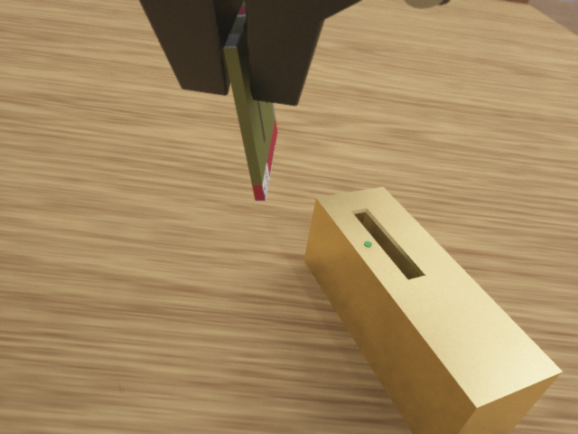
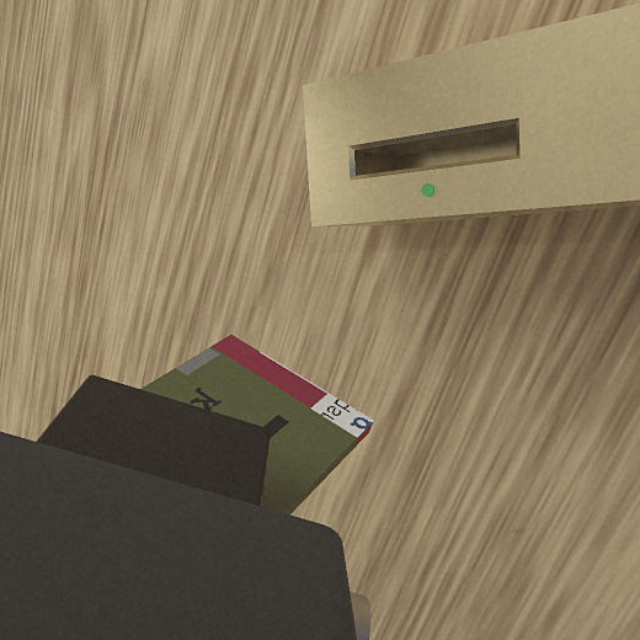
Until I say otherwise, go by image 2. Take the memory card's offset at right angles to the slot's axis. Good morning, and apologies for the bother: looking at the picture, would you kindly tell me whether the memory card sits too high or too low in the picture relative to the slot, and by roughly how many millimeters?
Too low, by 30.0 mm

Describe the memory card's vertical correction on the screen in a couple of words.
Move it up

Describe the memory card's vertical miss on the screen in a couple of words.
Too far down

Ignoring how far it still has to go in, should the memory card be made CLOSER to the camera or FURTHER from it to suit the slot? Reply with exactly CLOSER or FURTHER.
CLOSER

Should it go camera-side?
Yes.

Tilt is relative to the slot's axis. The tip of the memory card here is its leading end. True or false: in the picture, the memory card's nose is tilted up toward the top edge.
True

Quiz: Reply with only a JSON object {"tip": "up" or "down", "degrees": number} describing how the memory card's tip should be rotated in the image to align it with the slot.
{"tip": "down", "degrees": 14}

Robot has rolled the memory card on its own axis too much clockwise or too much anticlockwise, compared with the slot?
clockwise
